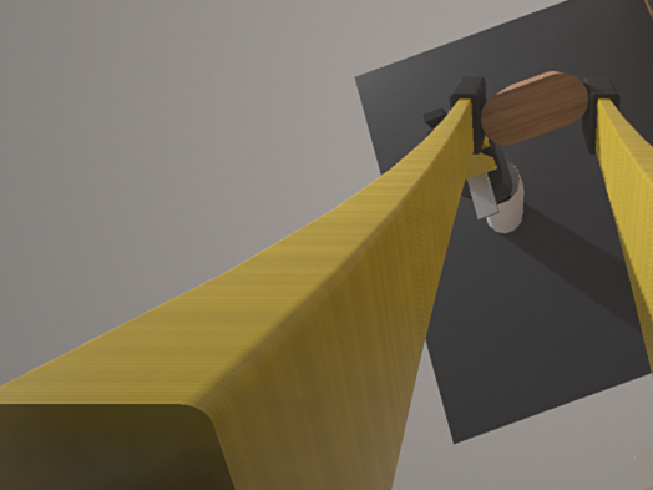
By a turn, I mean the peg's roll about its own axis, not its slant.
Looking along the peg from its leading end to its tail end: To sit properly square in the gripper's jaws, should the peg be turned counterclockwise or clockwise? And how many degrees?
Counterclockwise, 19.7 deg

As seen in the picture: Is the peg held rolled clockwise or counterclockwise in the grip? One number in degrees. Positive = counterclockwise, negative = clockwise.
19.7

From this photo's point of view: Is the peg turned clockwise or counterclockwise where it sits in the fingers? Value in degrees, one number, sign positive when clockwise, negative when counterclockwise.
-19.7
